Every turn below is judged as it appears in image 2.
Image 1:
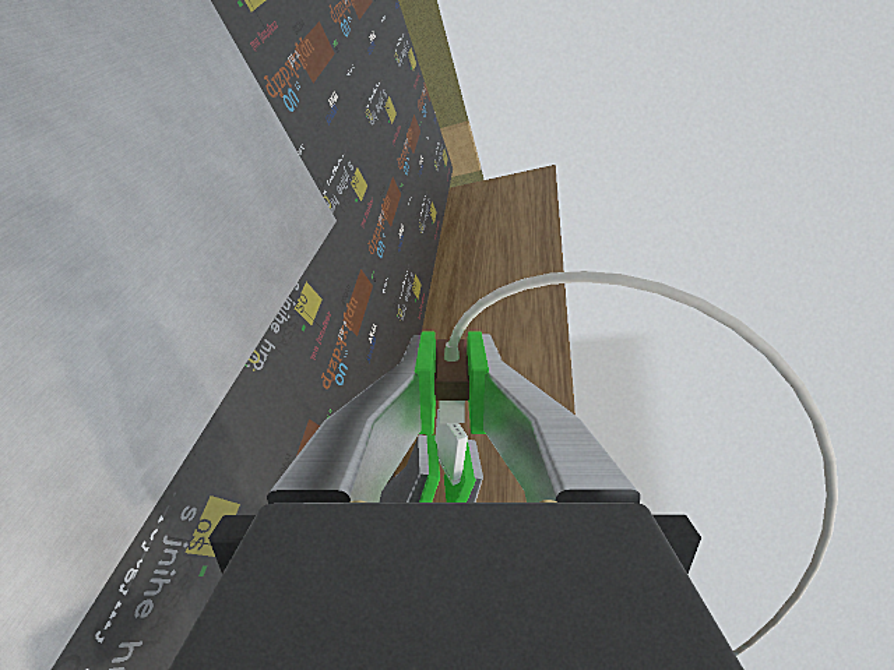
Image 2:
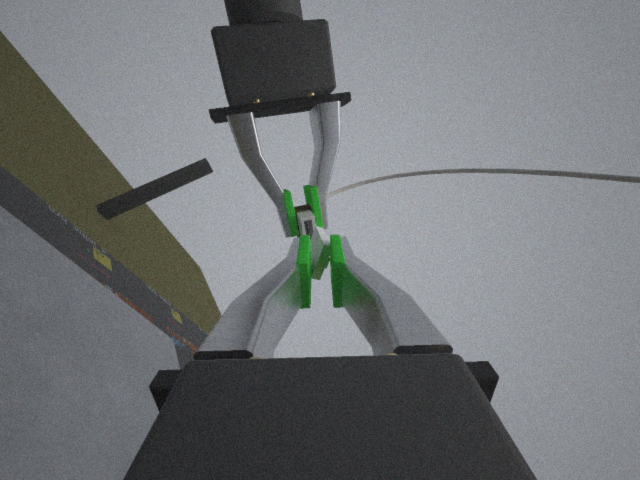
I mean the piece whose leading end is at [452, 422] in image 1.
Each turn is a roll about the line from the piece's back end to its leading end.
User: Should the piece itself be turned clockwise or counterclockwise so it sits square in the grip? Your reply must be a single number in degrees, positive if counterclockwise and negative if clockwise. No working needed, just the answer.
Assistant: 21
